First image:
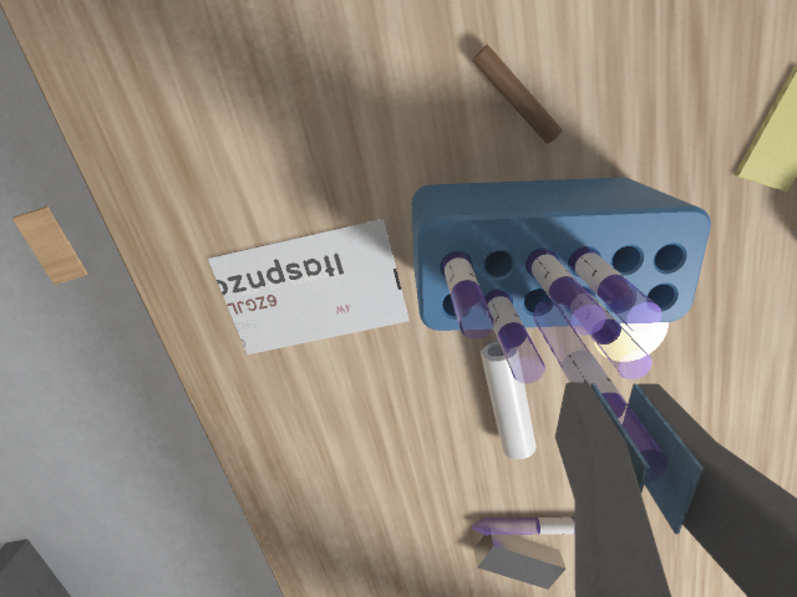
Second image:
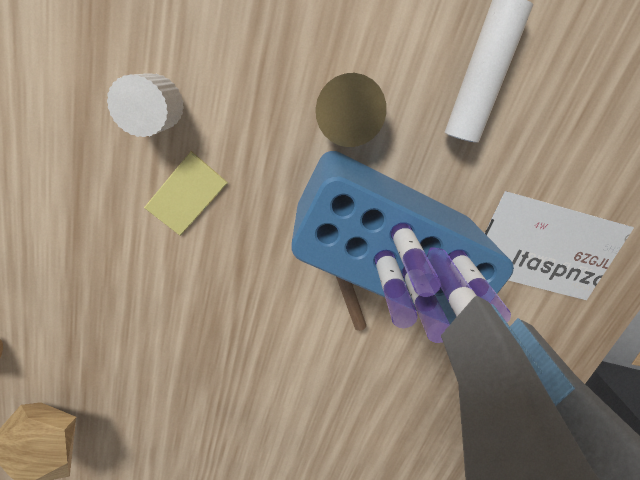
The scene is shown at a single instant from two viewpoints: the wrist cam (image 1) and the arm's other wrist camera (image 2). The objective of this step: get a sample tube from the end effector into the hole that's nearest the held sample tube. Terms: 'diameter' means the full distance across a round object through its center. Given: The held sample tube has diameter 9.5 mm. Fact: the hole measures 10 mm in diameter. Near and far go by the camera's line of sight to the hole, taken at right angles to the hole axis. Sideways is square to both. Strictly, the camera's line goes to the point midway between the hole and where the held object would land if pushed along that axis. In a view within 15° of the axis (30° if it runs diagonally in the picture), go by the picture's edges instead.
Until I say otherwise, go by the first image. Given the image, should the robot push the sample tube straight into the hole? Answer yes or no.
Yes. It's lined up and straight, so slide it straight in.
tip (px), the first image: [540, 304]
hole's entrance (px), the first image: [538, 302]
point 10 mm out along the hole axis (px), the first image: [546, 313]
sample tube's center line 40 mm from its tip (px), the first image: [577, 362]
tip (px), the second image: [431, 249]
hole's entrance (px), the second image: [430, 247]
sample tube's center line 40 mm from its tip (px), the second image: [461, 297]
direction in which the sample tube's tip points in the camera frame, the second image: [-0.01, -0.41, 0.91]
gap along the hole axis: 2.2 mm
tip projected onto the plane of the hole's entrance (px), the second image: [430, 247]
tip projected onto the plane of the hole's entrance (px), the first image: [538, 302]
